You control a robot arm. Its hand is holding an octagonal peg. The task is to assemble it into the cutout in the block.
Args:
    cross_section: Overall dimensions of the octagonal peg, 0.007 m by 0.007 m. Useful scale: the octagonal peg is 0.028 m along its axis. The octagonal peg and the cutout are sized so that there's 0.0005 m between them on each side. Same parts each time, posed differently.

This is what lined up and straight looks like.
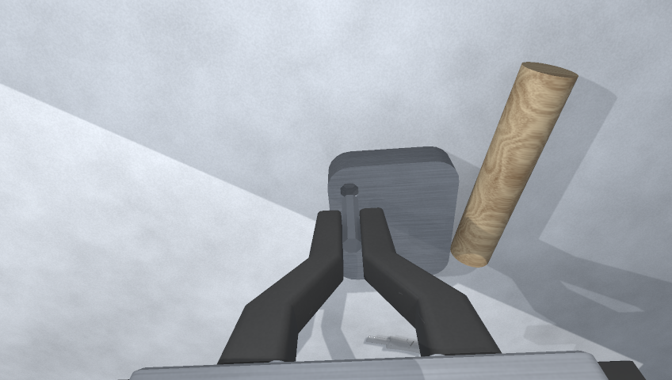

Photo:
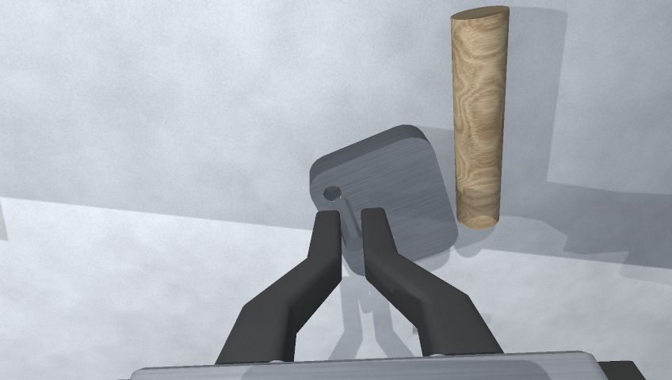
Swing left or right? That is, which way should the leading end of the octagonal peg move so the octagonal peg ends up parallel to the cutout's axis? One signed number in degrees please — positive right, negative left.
6
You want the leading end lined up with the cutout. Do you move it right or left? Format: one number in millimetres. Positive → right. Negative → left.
-3.0
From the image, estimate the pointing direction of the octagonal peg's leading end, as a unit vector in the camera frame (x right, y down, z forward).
[-0.17, -0.49, 0.85]

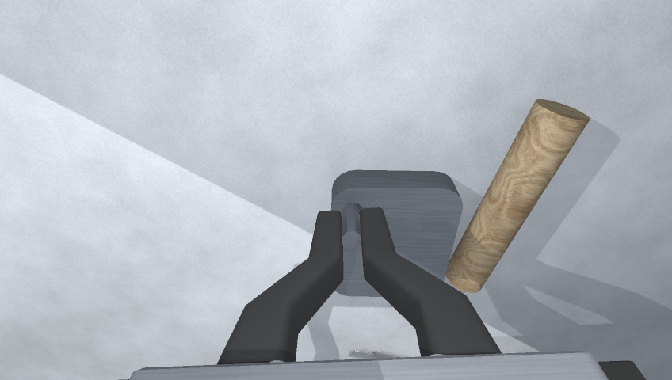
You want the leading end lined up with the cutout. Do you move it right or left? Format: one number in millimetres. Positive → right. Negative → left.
1.2
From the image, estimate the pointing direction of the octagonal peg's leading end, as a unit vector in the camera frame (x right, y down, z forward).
[0.02, -0.31, 0.95]

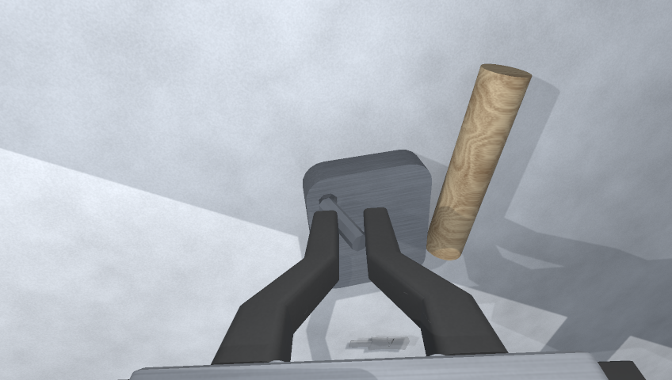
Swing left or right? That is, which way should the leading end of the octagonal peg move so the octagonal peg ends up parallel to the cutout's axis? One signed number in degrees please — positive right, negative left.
17
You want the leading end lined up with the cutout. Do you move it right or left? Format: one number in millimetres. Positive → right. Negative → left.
1.1
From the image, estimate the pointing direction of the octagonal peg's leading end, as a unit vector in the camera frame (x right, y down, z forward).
[-0.46, -0.47, 0.75]

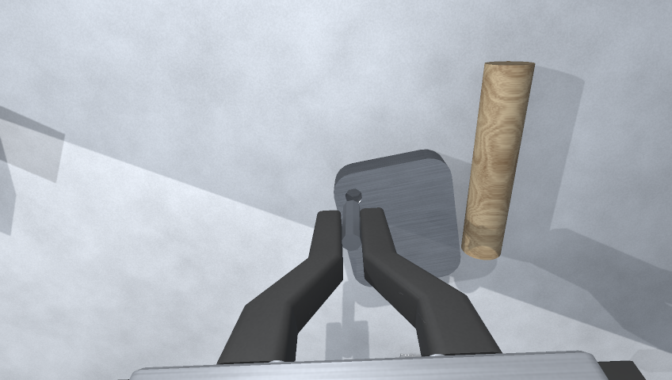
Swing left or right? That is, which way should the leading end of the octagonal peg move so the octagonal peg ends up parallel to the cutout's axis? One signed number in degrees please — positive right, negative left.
0
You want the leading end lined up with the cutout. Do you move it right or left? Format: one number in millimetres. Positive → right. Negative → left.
0.9
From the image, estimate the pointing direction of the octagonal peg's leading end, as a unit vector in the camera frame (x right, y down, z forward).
[0.04, -0.41, 0.91]
